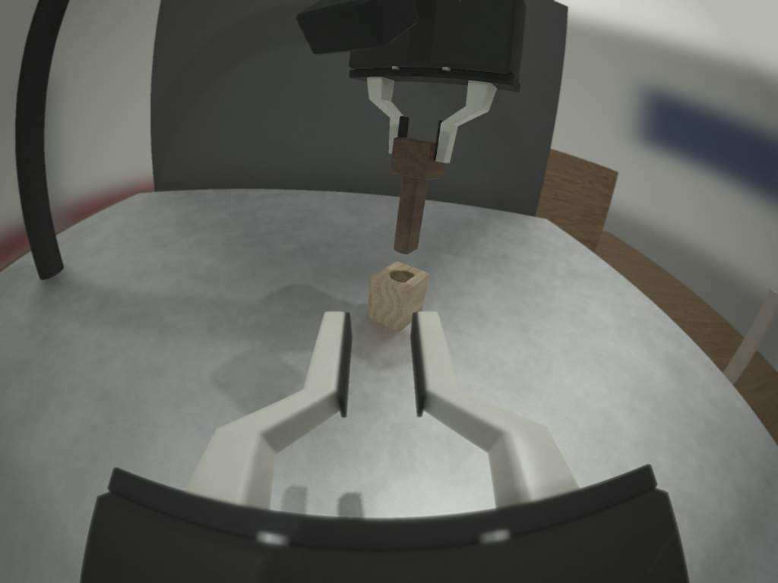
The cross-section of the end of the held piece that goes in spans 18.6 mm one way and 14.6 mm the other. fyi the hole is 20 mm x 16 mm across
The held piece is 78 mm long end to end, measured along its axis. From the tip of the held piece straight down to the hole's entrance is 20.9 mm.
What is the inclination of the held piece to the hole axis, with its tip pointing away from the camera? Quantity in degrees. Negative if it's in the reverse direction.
0
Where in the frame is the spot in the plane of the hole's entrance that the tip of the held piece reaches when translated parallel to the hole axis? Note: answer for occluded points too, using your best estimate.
(402, 275)
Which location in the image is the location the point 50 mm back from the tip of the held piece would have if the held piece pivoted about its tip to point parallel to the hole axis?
(415, 180)
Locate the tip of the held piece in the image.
(406, 249)
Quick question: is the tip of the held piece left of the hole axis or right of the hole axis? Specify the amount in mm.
0 mm
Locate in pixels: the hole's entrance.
(402, 275)
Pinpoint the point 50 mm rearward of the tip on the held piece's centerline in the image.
(415, 181)
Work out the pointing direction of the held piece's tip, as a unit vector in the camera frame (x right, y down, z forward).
[-0.11, 0.86, 0.50]
